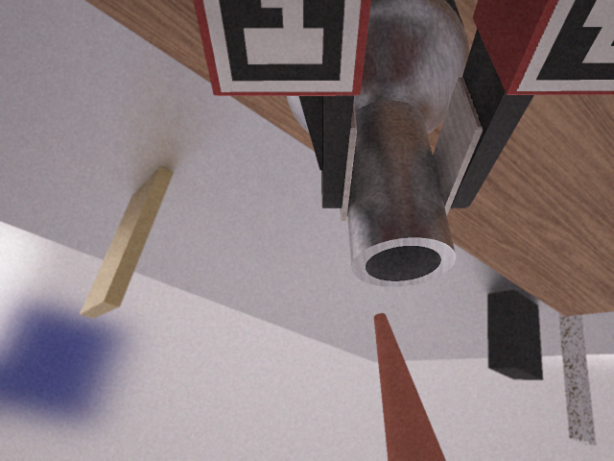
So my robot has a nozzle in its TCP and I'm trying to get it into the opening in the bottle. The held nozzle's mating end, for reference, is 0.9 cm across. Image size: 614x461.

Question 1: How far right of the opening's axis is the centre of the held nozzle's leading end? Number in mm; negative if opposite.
-4

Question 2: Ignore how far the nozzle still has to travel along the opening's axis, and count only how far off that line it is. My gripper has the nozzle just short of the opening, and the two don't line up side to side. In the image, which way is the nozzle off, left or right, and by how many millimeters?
Left, 4 mm

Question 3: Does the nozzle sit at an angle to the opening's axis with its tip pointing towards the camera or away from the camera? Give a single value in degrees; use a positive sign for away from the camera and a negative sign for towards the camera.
2.1

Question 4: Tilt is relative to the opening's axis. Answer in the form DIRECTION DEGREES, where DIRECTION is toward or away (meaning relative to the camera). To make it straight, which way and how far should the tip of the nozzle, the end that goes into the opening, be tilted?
toward 2.1

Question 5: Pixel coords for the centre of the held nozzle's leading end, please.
(379, 316)

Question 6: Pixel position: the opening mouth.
(402, 264)

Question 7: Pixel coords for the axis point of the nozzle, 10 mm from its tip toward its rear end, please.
(397, 385)

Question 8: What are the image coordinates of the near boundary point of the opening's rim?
(401, 246)

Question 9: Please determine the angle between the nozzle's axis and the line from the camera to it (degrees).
66.8

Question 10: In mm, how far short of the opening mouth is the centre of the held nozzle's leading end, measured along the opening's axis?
8 mm

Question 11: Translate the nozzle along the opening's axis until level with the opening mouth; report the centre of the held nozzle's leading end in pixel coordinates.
(374, 267)
